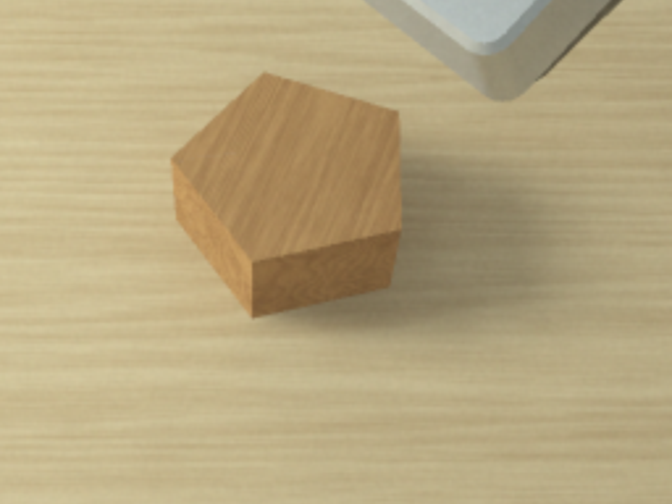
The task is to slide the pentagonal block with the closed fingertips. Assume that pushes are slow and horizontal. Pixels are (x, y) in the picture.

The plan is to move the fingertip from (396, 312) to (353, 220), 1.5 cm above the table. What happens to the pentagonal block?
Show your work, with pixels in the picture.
In the picture, it goes mostly up.
The center of mass is at (295, 195).
The push's line passes right of the center of mass.
Pushing up, right of the center of mass, turns it counterclockwise.
Answer: It slides, and turns counterclockwise by about 20° (seen from above).
